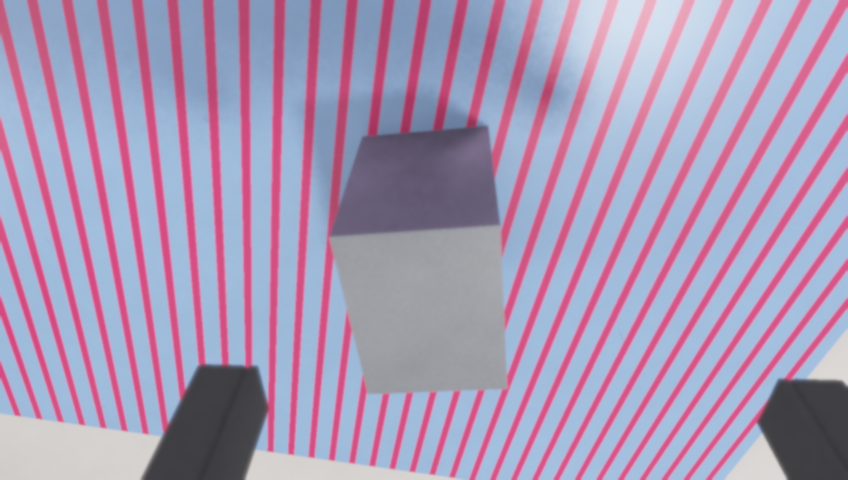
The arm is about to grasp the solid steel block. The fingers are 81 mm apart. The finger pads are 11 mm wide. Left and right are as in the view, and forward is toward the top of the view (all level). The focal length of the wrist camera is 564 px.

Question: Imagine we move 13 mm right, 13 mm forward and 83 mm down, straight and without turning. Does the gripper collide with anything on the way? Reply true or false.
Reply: true

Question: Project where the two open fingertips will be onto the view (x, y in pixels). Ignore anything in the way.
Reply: (389, 119) and (691, 120)

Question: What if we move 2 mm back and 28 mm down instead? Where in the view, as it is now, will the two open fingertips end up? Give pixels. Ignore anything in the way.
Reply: (303, 287) and (699, 294)

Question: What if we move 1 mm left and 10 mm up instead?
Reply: (241, 440) and (794, 457)

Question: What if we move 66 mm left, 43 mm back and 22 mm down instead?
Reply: (49, 426) and (378, 436)

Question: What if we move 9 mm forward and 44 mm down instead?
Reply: (313, 206) and (686, 210)

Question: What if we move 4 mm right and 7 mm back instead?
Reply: (294, 415) and (775, 429)

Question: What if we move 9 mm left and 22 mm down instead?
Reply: (250, 298) and (665, 306)

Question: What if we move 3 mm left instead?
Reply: (248, 385) and (748, 399)
